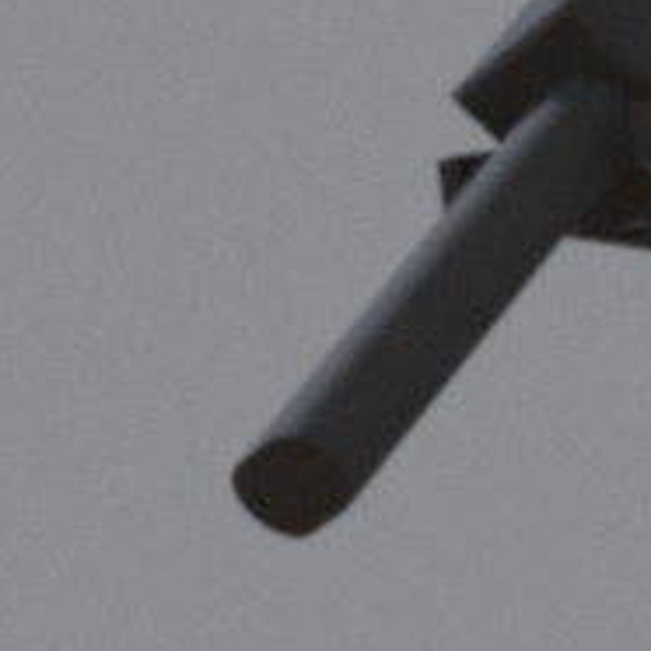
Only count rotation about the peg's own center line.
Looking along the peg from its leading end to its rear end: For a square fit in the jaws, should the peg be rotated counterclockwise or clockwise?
Clockwise
